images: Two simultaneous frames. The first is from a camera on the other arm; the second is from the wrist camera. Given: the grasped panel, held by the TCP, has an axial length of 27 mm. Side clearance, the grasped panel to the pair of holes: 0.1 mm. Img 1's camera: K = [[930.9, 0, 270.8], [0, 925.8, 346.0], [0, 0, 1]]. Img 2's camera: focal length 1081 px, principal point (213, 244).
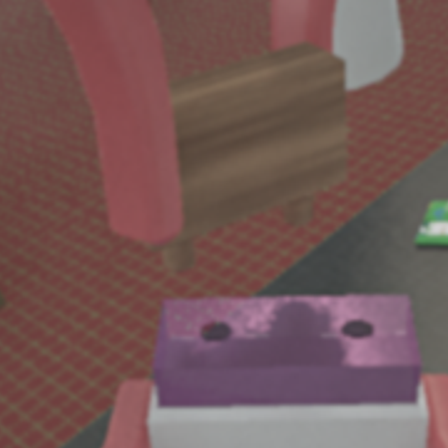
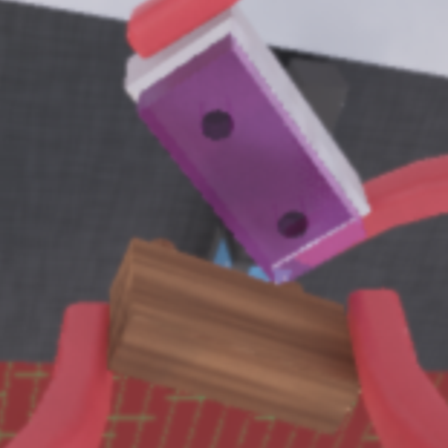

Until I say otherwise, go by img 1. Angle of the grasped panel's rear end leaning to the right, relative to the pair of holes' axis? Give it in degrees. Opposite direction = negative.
-2.1
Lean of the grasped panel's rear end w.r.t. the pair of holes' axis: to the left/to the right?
Left
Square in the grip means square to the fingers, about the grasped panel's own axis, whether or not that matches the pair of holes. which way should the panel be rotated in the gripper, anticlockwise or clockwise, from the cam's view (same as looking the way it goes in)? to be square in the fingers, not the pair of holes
anticlockwise
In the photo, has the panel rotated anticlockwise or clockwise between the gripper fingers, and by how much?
It has rotated 25.6° clockwise between the fingers.
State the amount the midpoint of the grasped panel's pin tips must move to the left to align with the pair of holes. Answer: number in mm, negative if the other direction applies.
-6.7
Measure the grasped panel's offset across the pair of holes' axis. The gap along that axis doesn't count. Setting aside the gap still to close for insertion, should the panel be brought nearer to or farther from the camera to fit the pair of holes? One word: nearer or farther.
nearer
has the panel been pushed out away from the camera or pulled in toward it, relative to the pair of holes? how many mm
pushed out away from the camera, 11.6 mm
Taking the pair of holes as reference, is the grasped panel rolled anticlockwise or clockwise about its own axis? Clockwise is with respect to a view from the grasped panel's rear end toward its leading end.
Anticlockwise
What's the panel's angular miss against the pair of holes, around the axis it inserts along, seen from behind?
32.7 degrees counterclockwise
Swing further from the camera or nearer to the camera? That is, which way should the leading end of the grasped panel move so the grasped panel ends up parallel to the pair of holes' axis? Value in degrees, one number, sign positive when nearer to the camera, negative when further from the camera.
0.0
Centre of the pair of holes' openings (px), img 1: (286, 330)
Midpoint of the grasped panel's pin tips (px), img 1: (241, 242)
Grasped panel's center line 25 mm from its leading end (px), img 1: (227, 94)
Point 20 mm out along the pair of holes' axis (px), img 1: (284, 219)
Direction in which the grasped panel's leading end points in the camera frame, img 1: [0.06, 0.78, 0.62]
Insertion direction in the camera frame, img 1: [0.02, 0.79, 0.62]
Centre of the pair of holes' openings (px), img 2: (256, 176)
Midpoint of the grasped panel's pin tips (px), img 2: (224, 271)
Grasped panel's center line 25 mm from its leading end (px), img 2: (236, 368)
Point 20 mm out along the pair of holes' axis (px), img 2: (265, 237)
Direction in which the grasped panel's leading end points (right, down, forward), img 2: [-0.06, -0.53, 0.85]
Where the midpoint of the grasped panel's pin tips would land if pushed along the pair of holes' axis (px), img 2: (222, 242)
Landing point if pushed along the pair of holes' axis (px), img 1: (243, 290)
